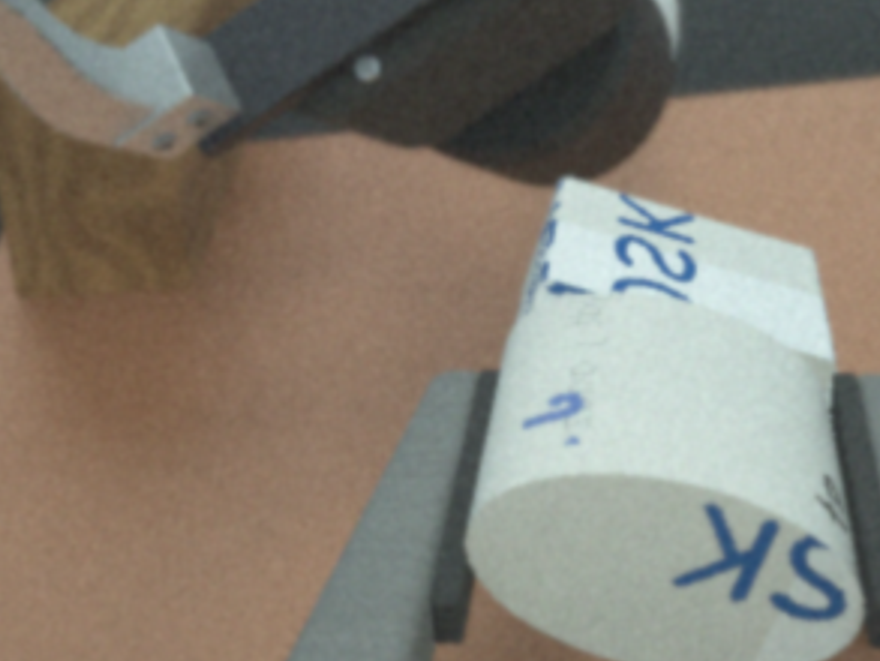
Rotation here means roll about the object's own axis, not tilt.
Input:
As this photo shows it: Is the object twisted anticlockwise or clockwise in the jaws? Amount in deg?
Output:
18.2° clockwise

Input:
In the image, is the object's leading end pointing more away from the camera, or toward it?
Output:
away
